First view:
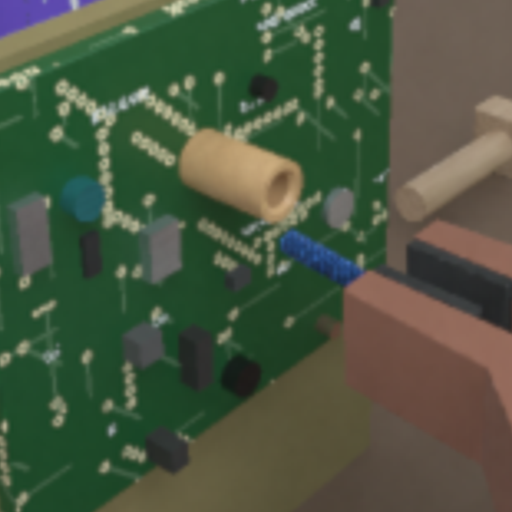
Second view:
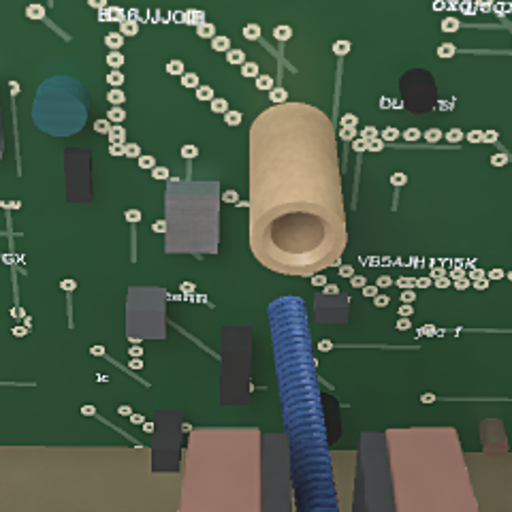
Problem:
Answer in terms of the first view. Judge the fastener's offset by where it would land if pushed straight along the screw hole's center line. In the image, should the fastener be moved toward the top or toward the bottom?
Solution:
Top
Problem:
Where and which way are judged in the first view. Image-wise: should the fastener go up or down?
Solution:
Up
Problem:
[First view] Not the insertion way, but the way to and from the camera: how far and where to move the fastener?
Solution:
4.1 mm closer to the camera
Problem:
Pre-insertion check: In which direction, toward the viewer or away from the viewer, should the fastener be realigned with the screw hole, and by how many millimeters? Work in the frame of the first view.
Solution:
Toward the viewer, 4.1 mm
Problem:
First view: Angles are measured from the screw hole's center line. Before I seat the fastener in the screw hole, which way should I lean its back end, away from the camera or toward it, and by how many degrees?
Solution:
Toward the camera, by 12 degrees.
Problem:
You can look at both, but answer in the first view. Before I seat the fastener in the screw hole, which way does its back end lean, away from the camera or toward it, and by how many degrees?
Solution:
Away from the camera, by 12 degrees.
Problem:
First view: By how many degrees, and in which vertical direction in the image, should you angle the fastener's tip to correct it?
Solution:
5° down
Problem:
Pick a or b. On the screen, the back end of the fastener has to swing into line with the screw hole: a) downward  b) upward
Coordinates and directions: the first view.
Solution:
b
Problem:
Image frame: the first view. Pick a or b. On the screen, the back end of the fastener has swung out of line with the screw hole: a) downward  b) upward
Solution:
a
